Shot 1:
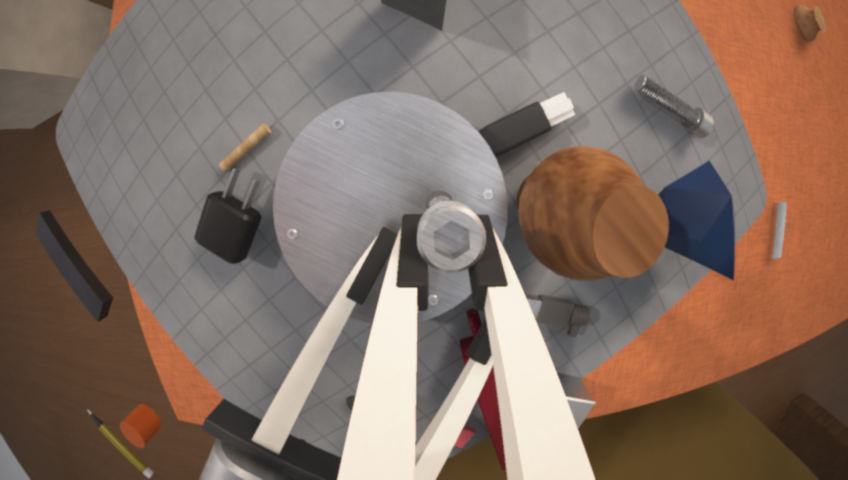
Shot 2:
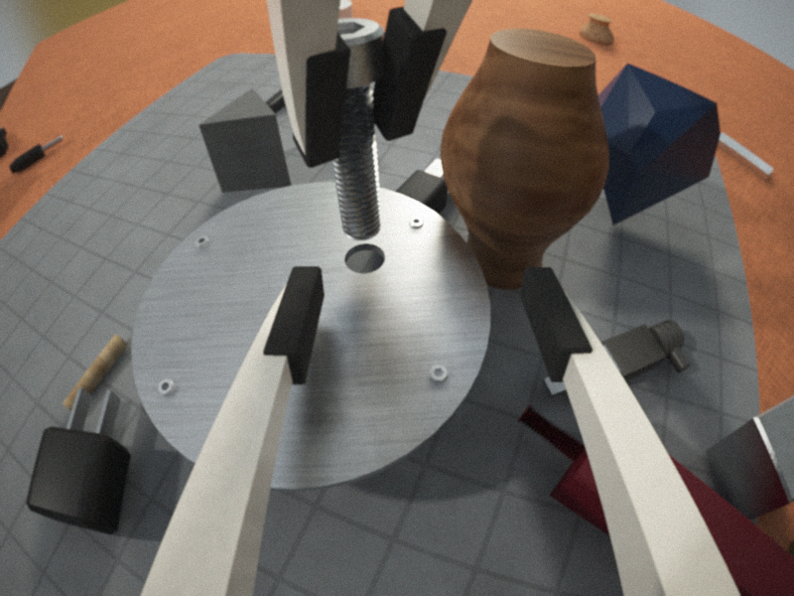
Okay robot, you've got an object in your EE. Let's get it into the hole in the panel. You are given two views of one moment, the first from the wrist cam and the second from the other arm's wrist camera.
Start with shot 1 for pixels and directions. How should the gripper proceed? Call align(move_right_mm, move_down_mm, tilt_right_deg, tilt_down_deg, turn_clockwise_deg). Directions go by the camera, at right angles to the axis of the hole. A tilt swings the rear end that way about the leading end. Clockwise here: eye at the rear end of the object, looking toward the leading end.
align(0.0, -0.2, 0, 0, 0)
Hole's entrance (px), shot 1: (439, 204)
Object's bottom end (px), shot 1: (441, 209)
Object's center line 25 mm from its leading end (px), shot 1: (445, 220)
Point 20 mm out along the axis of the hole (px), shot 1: (442, 211)
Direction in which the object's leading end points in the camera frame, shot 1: [0.00, -0.22, 0.98]
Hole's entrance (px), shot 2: (364, 258)
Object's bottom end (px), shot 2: (361, 228)
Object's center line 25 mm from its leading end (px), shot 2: (352, 144)
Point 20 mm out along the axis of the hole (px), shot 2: (358, 201)
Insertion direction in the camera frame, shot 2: [0.02, 0.61, 0.79]
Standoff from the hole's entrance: 11.2 mm
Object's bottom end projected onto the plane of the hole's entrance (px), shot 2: (365, 258)
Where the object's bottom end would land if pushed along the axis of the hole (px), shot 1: (439, 205)
